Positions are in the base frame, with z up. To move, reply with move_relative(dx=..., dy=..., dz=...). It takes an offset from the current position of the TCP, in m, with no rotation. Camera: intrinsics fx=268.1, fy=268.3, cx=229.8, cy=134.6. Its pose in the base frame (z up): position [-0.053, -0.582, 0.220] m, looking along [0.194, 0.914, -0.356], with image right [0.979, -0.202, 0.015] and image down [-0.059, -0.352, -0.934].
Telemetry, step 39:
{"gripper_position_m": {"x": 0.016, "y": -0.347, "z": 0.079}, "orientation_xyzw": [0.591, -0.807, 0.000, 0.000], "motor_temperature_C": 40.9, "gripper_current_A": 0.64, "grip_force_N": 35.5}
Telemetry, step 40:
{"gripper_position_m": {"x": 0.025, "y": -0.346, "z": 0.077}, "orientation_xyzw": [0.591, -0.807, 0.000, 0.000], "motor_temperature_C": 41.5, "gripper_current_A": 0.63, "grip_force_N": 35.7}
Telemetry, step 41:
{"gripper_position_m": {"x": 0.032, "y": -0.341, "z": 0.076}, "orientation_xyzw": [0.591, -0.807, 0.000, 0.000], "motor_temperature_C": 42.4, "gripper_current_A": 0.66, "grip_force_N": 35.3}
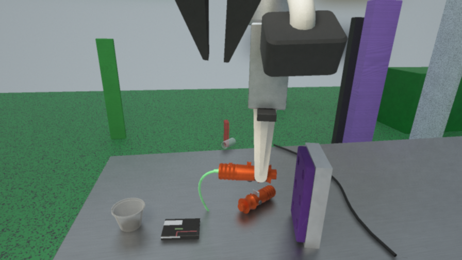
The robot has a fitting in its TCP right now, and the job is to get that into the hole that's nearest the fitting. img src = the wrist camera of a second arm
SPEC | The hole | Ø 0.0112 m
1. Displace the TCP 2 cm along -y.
move_relative(dx=0.000, dy=-0.020, dz=0.000)

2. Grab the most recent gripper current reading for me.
0.66 A

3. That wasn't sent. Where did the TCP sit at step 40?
{"x": 0.025, "y": -0.346, "z": 0.077}
